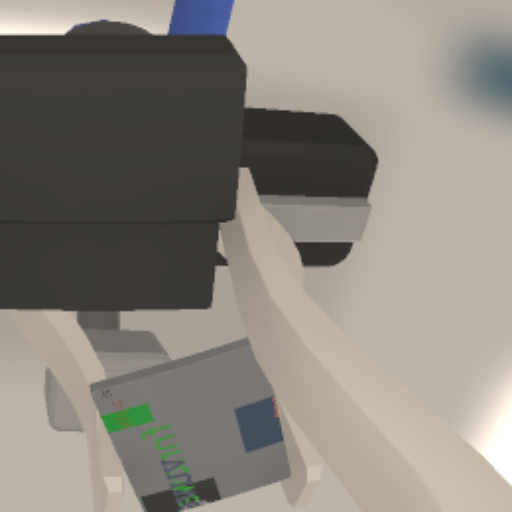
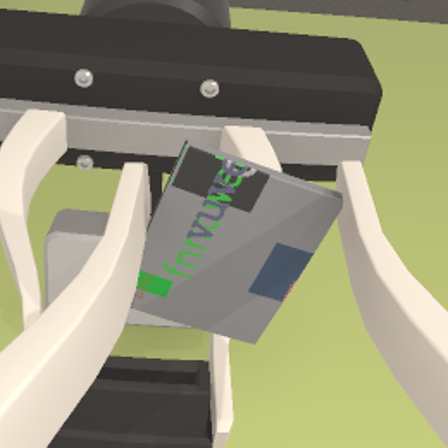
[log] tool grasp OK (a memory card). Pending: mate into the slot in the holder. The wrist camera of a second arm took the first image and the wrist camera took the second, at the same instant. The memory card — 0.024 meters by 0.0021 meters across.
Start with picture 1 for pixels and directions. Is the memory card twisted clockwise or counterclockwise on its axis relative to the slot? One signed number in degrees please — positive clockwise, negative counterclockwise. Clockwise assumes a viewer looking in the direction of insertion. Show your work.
Across its leading end, its midline runs from [89, 387] to [260, 337]
Matched to the slot, that would run from [89, 383] to [262, 341]
So it's rolled about 5° clockwise
=> 5
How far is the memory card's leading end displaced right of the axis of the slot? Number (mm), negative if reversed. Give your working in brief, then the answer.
Leading end at [175, 364], slot at [98, 295]
Gap along the axis ≈ 8.2 mm
Pushed straight in, it lands at [179, 318]
Its miss has a component of 81.5 px right
Scale that way ≈ 7.66 px/mm
Offset = 81.5 / 7.66 = 10.6 mm
=> 10.6
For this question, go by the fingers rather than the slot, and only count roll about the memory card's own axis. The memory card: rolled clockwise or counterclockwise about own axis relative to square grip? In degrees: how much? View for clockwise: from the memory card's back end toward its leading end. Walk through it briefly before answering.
Across its leading end, its midline runs from [89, 387] to [260, 337]
Square in the fingers, that would run from [89, 388] to [260, 336]
So it's rolled about 1° counterclockwise
=> Counterclockwise, 1 degree
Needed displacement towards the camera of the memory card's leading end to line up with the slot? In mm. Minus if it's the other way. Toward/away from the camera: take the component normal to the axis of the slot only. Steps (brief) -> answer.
Picture 1: leading end at [175, 364], slot at [98, 295]
Picture 2: leading end at [186, 321], slot at [121, 371]
Let g be the gap along the axis, d the offset away from picture 1's camera, and s the offset to the right in picture 1
s ≈ 10.6 mm
In picture 1 it looks 9.6 mm out along the axis: 0.8 g - 0.6 d + 0.04 s = 9.6
In picture 2 it looks 8.5 mm out along the axis: 0.6 g - 0.8 d + 0.01 s = 8.5
Solving: g = 8.2 mm, d = -4.3 mm
=> -4.3
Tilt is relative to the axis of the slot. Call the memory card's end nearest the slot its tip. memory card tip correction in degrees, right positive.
16
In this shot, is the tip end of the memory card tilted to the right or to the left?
It's tilted to the left.
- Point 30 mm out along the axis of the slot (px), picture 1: [98, 441]
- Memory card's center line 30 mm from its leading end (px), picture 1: [216, 489]
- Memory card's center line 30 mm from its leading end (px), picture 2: [262, 182]
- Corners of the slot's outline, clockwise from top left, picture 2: [49, 358], [195, 369], [196, 381], [46, 370]
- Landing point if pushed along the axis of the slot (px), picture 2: [183, 352]
